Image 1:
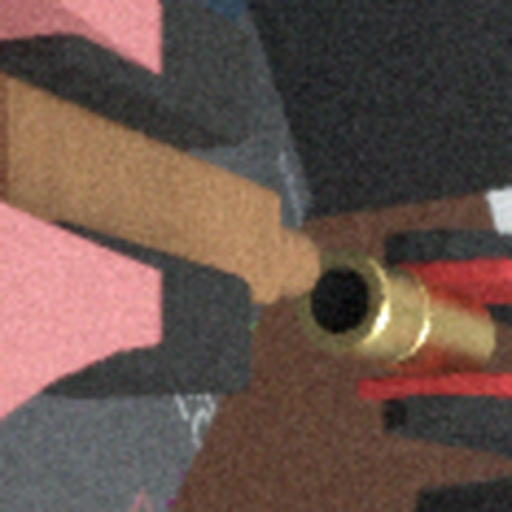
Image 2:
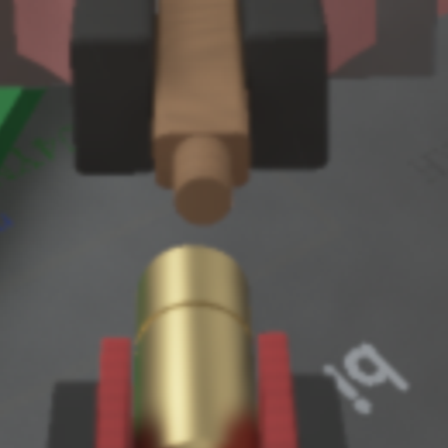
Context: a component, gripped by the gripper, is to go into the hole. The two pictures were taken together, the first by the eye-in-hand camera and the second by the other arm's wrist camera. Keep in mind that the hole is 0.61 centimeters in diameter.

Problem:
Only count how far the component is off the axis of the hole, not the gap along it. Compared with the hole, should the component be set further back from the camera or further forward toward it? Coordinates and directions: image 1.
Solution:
Further back
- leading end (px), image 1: (292, 264)
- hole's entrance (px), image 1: (340, 300)
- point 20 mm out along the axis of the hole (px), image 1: (206, 256)
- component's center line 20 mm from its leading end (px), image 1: (135, 208)
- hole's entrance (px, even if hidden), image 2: (193, 291)
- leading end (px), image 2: (203, 201)
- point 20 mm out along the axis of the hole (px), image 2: (190, 160)
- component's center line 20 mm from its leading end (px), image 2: (199, 87)
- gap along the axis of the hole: 11 mm
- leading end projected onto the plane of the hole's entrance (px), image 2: (205, 274)
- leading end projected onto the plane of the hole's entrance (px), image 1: (357, 287)
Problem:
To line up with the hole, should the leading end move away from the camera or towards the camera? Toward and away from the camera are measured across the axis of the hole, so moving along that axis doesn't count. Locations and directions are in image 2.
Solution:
away
